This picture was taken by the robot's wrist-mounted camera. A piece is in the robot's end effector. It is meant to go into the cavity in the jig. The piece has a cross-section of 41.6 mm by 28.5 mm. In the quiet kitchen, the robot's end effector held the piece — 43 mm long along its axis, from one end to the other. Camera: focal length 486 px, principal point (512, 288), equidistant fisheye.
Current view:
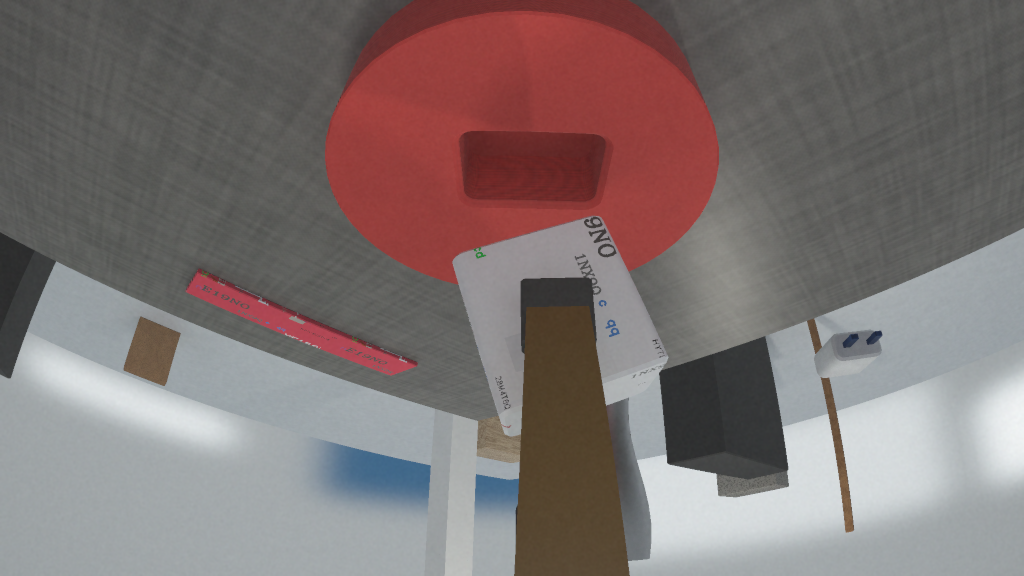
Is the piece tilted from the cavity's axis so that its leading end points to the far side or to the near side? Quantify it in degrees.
Near side, 3°
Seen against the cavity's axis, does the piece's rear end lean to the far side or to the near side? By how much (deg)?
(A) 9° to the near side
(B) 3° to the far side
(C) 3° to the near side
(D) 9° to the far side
B
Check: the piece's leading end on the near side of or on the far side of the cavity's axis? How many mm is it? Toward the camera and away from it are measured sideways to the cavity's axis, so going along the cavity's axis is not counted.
Far side, 7 mm
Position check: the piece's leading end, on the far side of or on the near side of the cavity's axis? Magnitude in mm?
Far side, 7 mm
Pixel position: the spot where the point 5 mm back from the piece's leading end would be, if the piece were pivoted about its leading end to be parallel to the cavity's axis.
(528, 274)
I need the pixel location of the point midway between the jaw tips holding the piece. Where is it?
(553, 319)
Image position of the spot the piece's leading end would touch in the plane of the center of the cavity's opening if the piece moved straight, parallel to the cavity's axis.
(528, 187)
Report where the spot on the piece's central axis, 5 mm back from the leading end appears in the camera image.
(534, 274)
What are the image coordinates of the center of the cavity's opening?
(531, 172)
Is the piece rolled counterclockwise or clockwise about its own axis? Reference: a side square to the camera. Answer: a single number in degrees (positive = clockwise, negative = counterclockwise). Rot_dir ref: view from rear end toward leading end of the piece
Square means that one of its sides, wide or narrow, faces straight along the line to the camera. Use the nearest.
10
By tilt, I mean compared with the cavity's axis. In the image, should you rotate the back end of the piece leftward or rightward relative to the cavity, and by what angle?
Leftward, 18°
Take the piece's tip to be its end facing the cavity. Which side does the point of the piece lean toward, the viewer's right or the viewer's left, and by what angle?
The viewer's left, 18°
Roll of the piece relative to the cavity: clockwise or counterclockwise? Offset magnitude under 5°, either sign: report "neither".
neither
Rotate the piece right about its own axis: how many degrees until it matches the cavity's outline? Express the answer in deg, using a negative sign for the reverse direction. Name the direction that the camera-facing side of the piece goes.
3
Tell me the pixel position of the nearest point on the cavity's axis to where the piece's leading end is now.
(532, 246)
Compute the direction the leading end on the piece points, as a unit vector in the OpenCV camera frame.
[-0.30, -0.84, 0.46]
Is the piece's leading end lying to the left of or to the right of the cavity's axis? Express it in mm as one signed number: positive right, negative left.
-1
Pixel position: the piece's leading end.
(528, 259)
